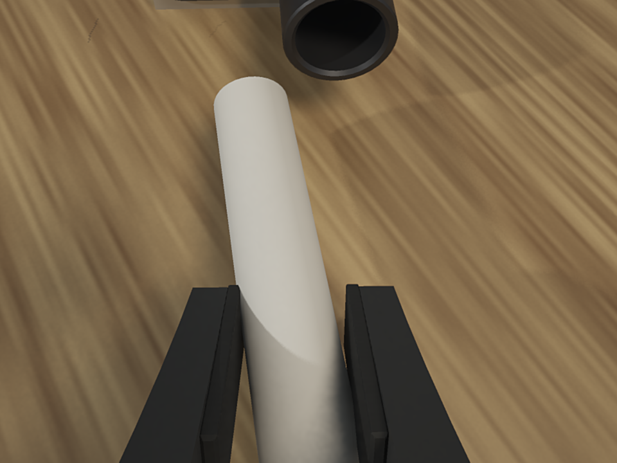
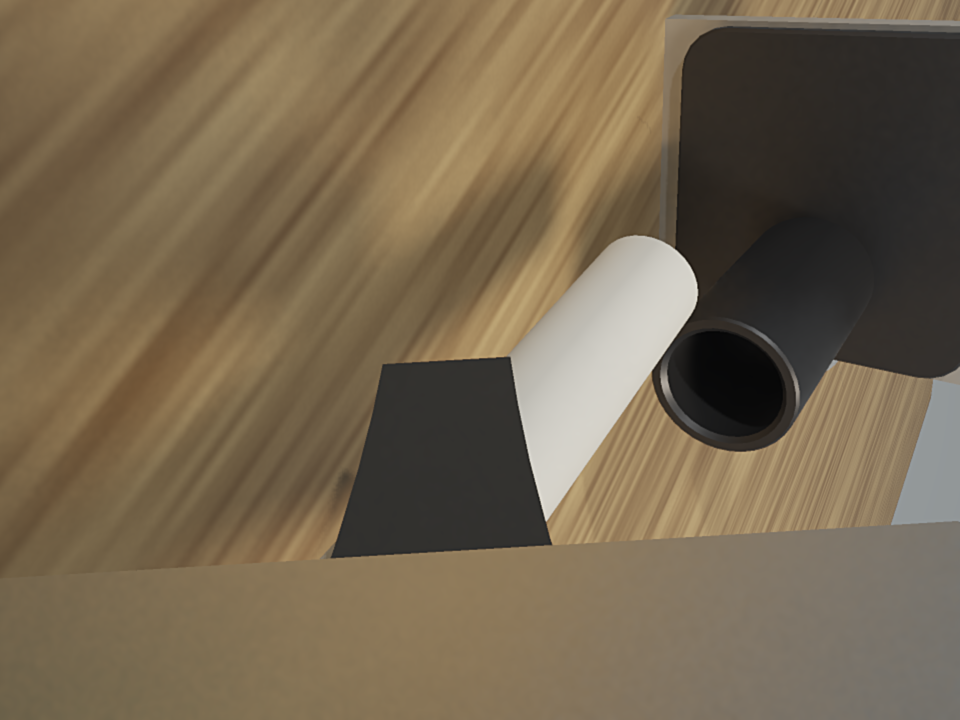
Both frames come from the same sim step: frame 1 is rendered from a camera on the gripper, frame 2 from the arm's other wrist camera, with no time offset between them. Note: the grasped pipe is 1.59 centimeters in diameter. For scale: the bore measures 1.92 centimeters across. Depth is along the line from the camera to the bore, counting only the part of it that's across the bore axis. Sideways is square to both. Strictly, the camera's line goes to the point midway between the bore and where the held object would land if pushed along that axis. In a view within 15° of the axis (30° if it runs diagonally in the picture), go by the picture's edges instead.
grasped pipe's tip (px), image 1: (251, 104)
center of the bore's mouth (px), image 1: (340, 40)
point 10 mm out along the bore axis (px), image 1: (346, 75)
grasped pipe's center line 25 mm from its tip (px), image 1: (267, 199)
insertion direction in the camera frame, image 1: [-0.08, -0.87, 0.48]
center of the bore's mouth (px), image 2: (721, 387)
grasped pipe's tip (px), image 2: (645, 284)
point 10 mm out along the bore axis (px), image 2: (697, 417)
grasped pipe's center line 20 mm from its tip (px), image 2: (588, 355)
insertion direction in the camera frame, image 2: [0.55, -0.44, 0.71]
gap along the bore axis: 8.0 mm
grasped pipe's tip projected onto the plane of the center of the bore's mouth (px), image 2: (667, 264)
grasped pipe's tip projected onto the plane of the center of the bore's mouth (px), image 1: (249, 77)

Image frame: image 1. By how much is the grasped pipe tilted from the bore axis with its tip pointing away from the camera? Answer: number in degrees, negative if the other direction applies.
2

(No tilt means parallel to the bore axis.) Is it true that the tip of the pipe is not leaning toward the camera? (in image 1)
Yes

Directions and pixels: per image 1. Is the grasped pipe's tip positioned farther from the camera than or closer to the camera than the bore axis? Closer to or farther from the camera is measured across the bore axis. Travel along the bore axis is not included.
farther

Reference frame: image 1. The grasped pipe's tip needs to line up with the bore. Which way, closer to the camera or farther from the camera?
closer

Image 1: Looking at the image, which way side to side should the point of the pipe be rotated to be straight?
Right

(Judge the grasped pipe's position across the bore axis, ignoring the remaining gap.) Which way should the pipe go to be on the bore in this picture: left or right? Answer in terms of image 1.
right

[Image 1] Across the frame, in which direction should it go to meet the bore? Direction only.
right
